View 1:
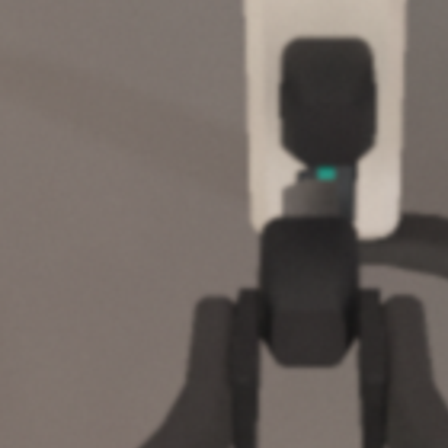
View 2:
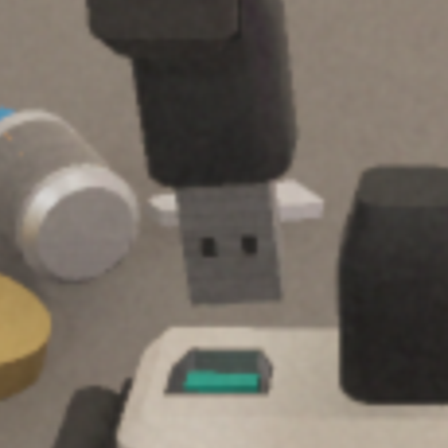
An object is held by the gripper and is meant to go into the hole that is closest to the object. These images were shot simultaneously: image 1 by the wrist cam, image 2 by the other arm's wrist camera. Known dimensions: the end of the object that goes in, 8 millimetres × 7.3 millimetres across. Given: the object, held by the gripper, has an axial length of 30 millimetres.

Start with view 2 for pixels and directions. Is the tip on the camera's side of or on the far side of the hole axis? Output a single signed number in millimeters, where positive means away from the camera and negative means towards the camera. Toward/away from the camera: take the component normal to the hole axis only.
2.0

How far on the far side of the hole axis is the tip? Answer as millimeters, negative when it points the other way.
2.0

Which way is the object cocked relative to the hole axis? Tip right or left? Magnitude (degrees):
right, 4°

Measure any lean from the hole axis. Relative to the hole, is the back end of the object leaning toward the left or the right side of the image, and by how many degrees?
Toward the left side, 4 degrees

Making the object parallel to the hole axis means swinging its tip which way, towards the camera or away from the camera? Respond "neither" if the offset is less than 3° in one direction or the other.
neither

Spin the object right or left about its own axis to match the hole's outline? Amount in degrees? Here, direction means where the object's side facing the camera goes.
0°
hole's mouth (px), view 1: (326, 192)
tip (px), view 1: (310, 204)
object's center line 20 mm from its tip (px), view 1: (309, 289)
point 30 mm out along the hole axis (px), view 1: (329, 304)
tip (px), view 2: (241, 287)
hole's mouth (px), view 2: (221, 371)
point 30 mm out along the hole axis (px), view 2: (202, 47)
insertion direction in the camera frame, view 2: [0.00, 0.86, 0.51]
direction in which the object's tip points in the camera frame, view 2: [0.07, 0.87, 0.50]
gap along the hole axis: 7.3 mm
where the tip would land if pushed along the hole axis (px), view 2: (245, 359)
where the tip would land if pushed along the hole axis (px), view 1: (310, 180)
